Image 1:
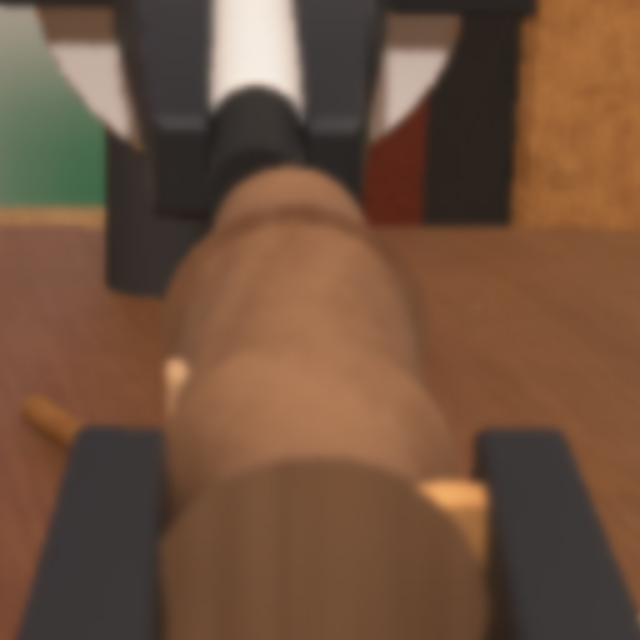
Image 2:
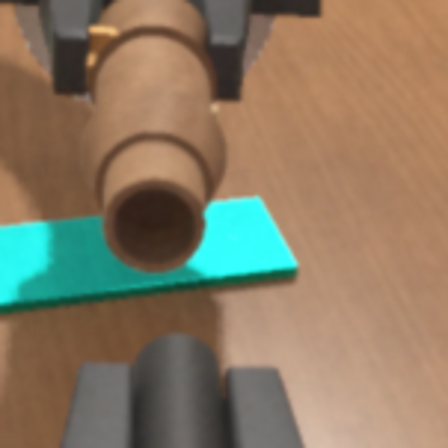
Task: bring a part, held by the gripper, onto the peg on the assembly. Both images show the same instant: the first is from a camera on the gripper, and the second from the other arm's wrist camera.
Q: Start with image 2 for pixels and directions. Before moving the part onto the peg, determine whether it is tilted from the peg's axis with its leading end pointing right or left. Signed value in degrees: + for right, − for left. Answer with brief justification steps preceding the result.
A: Leading end at (154, 226)
50 mm back along its center line: (153, 104)
If it were straight, that would be at (153, 104)
The difference has a component of 0.0 px right
At about 5.71 px/mm, that's 0.0 / 5.71 = 0.0 mm
Its back end leans asin(0.0 / 50) = 0° that way
So: 0
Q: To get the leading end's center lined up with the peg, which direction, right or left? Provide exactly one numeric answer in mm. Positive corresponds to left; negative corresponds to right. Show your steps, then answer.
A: Leading end at (154, 226), peg at (176, 372)
Gap along the axis ≈ 31.9 mm
Pushed straight on, it lands at (156, 336)
Its miss has a component of 19.0 px left
Scale that way ≈ 7.92 px/mm
Offset = 19.0 / 7.92 = 2.4 mm
So: -2.4
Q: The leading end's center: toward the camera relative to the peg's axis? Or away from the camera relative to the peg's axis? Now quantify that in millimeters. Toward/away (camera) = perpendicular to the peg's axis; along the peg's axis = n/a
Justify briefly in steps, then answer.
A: Image 2: leading end at (154, 226), peg at (176, 372)
Image 1: leading end at (289, 242), peg at (258, 197)
Let g be the gap along the axis, d the offset away from image 2's camera, and s the offset to the right in image 2
s ≈ -2.4 mm
In image 2 it looks 21.1 mm out along the axis: 0.52 g - 0.85 d - 0.01 s = 21.1
In image 1 it looks 4.5 mm out along the axis: 0.29 g + 0.95 d - 0.09 s = 4.5
Solving: g = 32.0 mm, d = -5.2 mm
So: 5.2 mm toward
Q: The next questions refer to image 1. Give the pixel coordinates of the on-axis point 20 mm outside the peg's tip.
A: (260, 254)
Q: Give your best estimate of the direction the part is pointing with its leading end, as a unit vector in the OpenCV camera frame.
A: [-0.07, -0.44, 0.90]
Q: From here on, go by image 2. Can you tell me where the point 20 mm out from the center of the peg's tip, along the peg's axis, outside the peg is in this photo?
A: (173, 297)
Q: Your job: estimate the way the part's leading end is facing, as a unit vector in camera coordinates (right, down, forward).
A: [0.05, 0.55, -0.83]
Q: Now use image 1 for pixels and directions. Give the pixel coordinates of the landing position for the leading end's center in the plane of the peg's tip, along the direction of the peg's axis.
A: (283, 152)
